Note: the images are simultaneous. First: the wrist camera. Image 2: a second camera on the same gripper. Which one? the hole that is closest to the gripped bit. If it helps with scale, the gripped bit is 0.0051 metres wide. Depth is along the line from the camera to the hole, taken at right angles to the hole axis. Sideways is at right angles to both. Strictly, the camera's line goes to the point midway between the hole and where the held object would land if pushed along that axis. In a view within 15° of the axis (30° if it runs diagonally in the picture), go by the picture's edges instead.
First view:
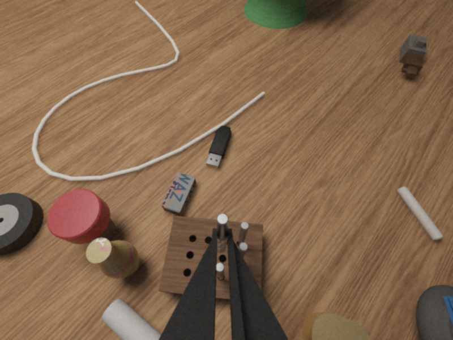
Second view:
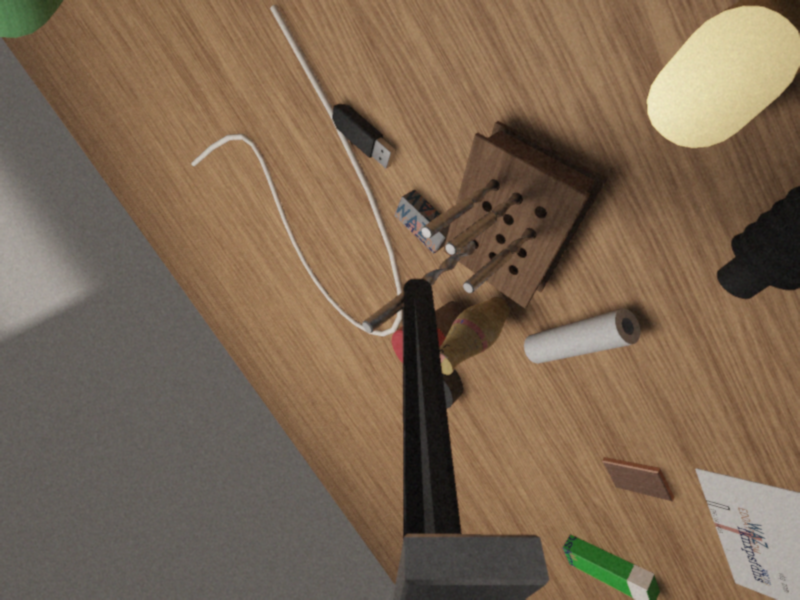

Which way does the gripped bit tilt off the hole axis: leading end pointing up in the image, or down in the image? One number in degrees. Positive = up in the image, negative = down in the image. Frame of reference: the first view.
0
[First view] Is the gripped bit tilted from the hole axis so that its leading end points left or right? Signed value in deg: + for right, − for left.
-1
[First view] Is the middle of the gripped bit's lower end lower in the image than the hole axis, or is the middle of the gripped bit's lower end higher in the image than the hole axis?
higher
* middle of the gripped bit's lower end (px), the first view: (222, 250)
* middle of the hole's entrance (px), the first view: (222, 258)
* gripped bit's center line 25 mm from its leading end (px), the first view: (222, 240)
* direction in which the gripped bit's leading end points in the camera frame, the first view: [-0.01, 0.49, 0.87]
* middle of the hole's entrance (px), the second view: (508, 219)
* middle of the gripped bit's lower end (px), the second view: (472, 246)
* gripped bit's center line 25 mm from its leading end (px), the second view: (435, 275)
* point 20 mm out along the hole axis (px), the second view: (482, 240)
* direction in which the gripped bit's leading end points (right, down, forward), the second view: [0.68, -0.52, 0.52]
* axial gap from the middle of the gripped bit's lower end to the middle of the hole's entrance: 26.1 mm
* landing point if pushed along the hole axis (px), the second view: (506, 219)
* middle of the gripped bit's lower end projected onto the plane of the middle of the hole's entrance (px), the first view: (222, 257)
